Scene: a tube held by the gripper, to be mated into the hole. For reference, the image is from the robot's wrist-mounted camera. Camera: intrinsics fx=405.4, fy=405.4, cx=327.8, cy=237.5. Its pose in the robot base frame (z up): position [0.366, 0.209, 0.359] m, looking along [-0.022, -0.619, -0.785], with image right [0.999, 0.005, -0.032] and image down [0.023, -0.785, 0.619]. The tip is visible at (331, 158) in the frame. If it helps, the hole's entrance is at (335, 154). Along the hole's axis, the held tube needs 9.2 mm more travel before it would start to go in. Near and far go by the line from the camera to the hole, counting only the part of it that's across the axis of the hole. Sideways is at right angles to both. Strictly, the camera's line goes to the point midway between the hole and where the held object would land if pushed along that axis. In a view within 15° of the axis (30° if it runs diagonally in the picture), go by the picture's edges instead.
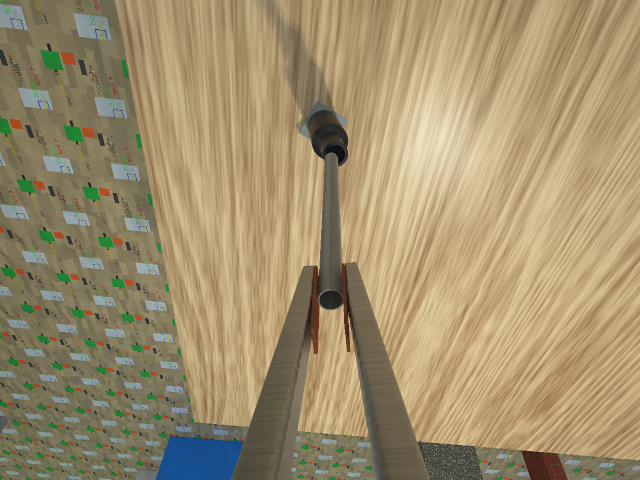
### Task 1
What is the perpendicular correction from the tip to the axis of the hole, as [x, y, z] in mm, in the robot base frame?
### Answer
[3.8, 0.2, -0.5]
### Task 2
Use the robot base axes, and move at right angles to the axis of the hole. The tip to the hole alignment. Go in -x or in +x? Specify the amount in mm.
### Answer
+x, 4 mm
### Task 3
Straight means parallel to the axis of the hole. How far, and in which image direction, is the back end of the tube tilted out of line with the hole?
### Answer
6° to the left
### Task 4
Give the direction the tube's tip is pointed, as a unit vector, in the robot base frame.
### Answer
[-0.02, -0.18, -0.98]
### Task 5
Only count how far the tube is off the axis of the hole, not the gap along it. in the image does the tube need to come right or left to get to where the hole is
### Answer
right
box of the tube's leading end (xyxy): [324, 152, 337, 165]
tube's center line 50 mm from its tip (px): (331, 184)
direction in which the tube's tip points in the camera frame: [0.01, -0.47, 0.88]
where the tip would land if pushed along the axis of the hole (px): (329, 155)
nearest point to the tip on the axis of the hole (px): (336, 158)
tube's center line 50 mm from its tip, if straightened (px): (340, 182)
